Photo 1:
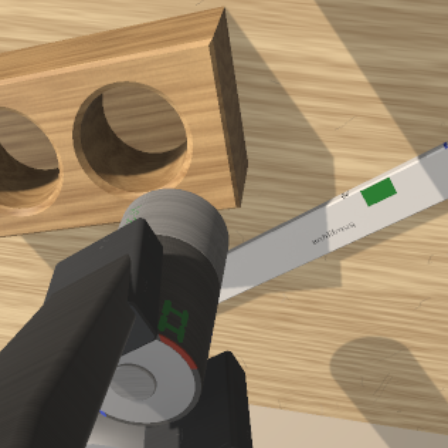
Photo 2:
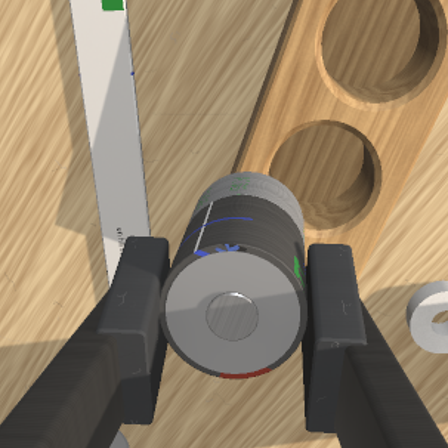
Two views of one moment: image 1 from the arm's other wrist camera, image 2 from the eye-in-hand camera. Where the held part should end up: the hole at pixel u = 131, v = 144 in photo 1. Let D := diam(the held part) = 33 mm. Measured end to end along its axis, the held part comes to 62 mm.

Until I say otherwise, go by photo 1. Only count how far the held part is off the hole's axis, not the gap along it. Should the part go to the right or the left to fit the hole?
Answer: It should go to the left.

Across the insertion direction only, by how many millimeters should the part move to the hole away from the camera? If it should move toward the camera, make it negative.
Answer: -8.9 mm

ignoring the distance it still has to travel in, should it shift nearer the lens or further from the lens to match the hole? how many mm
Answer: nearer the lens, 8.9 mm

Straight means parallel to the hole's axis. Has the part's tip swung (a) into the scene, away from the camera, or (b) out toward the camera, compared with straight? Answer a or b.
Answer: b
